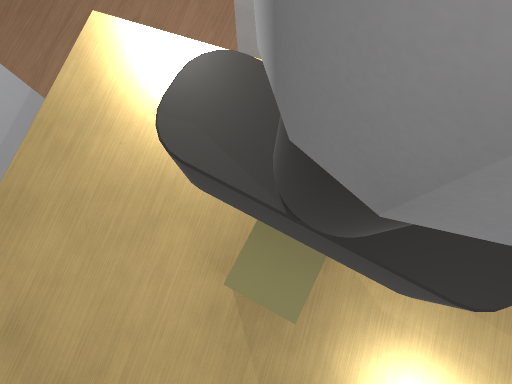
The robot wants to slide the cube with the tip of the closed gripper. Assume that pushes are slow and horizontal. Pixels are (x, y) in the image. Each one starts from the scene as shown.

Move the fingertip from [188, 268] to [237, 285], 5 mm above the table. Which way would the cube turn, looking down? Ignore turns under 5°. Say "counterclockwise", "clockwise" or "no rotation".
counterclockwise

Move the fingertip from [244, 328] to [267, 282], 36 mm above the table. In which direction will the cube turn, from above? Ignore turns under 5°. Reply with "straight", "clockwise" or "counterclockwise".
straight

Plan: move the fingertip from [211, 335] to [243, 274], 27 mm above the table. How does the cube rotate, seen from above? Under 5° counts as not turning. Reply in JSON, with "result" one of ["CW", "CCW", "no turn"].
{"result": "CW"}

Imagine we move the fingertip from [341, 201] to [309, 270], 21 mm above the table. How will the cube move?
It slides, and turns clockwise by about 30° (seen from above).

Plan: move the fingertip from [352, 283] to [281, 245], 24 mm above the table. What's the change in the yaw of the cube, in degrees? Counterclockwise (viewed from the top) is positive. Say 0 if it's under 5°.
23

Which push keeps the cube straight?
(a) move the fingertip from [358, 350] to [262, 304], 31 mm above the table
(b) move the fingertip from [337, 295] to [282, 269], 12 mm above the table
(b)
